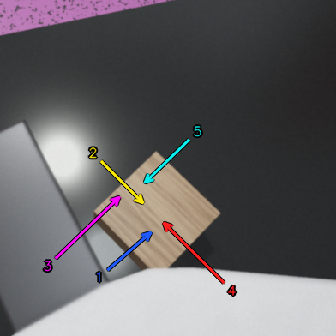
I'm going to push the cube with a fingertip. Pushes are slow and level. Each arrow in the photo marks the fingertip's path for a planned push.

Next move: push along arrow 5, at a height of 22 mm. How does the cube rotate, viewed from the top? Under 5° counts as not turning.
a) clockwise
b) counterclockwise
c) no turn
b
